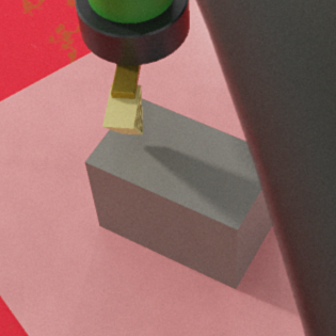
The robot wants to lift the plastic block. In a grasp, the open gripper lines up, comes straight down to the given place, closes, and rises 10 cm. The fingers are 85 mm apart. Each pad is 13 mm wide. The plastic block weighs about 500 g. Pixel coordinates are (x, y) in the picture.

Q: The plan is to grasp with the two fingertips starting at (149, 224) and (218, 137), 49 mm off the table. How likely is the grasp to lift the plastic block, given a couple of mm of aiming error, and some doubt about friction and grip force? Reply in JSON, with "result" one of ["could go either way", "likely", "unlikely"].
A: {"result": "likely"}
